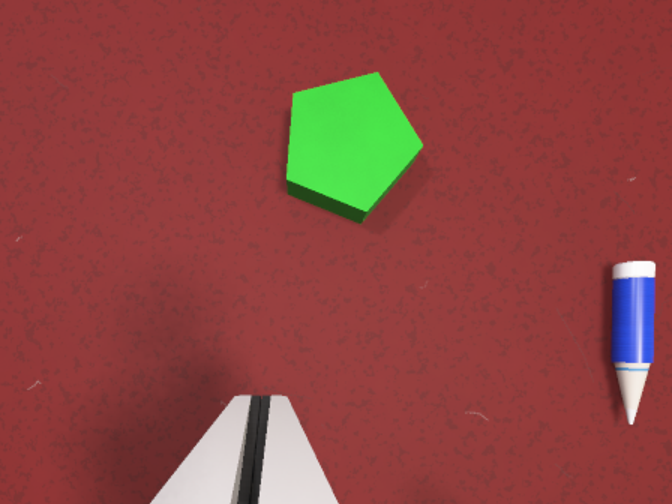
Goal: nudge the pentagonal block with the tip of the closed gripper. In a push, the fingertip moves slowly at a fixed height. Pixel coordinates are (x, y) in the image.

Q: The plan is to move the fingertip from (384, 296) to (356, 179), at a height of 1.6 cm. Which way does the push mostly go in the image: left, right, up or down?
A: up

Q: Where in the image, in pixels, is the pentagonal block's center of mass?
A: (347, 150)

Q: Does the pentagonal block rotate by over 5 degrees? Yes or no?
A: No
